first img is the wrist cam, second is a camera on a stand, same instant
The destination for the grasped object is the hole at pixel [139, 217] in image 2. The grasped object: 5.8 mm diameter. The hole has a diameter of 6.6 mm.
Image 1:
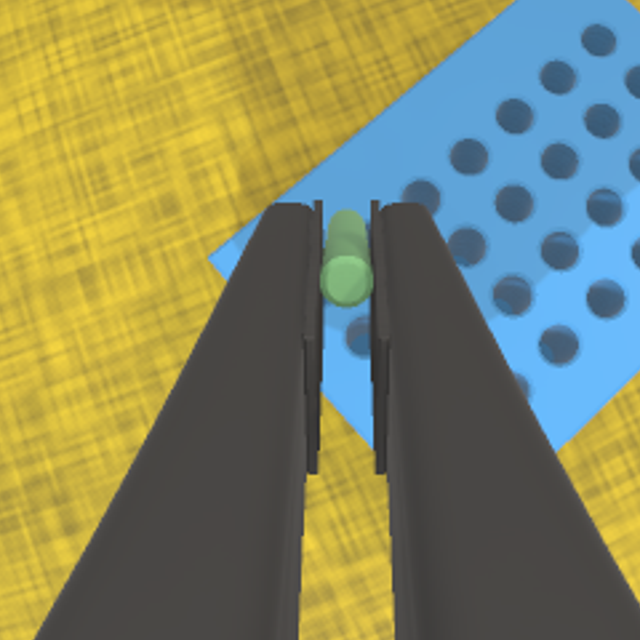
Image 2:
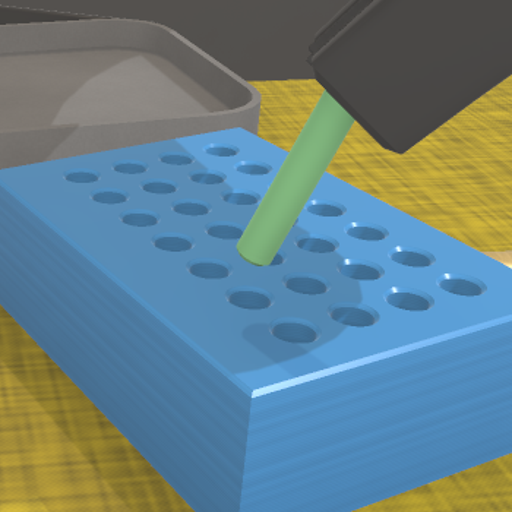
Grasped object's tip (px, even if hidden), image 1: [346, 226]
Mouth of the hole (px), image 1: [515, 114]
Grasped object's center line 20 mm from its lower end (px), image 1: [346, 246]
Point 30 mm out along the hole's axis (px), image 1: [543, 38]
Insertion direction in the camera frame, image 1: [0.03, 0.37, 0.93]
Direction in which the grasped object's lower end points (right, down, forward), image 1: [0.00, 0.00, 1.00]
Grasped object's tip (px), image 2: [251, 257]
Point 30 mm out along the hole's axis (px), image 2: [148, 58]
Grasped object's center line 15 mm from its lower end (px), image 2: [298, 175]
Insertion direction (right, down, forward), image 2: [0.00, 0.91, 0.42]
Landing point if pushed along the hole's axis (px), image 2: [246, 308]
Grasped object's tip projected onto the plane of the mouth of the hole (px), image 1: [348, 239]

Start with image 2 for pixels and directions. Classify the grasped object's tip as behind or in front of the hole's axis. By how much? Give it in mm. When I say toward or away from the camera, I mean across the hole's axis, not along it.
In front, 31 mm

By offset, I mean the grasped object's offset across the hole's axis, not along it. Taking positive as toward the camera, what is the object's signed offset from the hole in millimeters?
+31 mm

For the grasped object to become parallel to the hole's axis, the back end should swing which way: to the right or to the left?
Left

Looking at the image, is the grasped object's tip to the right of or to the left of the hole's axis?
Right

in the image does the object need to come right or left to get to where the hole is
left

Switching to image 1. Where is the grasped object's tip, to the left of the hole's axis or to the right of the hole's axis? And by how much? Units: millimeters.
Left, 24 mm

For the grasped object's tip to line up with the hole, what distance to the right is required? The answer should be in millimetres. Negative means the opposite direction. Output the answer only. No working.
+24

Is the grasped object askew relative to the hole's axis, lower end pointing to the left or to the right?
Left

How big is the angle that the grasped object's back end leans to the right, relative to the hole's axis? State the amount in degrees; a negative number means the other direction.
+6
